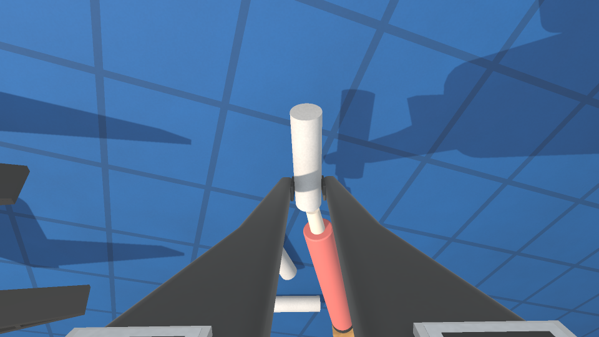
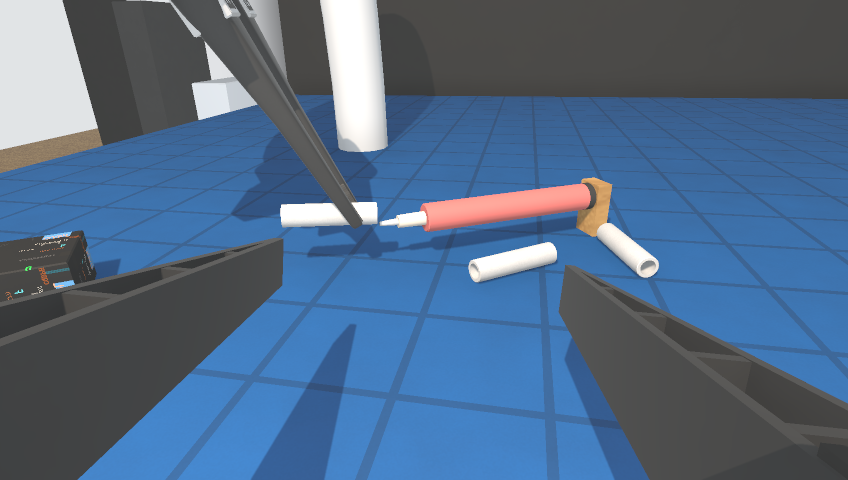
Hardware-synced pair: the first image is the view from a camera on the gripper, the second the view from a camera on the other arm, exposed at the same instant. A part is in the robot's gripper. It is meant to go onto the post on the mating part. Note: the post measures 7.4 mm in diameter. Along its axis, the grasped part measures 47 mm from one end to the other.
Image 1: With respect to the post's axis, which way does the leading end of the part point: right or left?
left

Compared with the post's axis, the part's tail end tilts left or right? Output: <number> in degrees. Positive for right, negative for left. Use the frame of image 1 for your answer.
10

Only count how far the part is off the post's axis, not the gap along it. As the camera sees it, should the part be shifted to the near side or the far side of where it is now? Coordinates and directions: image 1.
the far side

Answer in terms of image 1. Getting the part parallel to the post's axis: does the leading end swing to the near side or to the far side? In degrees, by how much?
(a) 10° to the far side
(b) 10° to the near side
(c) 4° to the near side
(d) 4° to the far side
c

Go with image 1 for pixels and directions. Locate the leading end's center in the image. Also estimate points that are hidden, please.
(308,202)

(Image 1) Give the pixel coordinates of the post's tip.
(308,194)

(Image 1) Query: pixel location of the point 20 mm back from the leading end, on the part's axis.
(307,168)

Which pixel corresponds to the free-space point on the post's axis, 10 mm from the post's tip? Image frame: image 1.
(304,178)

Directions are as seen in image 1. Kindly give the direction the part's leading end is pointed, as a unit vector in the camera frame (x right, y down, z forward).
[0.04, 0.74, 0.67]

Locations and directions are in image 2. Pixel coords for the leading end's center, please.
(376,212)

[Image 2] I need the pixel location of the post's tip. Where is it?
(379,224)

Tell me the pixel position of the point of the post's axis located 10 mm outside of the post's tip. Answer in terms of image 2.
(360,226)

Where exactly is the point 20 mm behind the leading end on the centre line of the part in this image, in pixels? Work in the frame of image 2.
(336,214)

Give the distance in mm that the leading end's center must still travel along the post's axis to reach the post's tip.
1 mm

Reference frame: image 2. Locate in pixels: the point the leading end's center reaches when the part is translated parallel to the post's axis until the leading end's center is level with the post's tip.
(379,212)

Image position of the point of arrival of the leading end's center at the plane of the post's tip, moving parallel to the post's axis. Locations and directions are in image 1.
(308,204)
